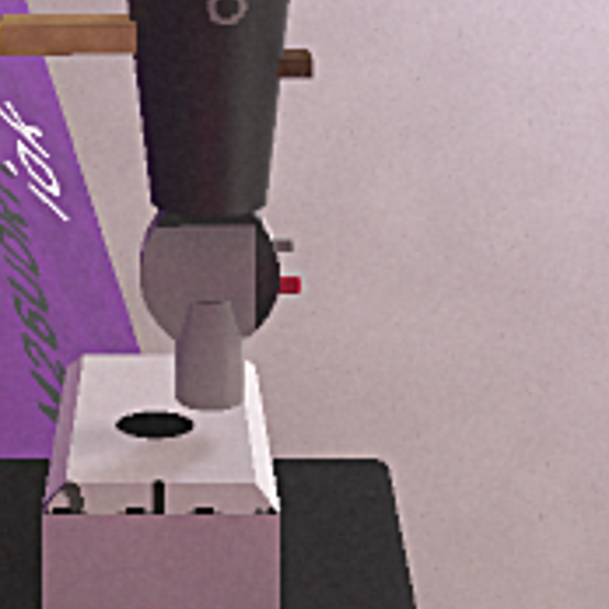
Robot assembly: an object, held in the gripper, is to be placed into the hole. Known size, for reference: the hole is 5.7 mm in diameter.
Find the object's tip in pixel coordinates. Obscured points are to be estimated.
[209, 398]
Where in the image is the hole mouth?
[155, 424]
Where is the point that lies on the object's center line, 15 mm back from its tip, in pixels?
[209, 191]
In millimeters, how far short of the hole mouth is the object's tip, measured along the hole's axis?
2.2 mm
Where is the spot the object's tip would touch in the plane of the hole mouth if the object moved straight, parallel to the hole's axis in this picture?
[209, 429]
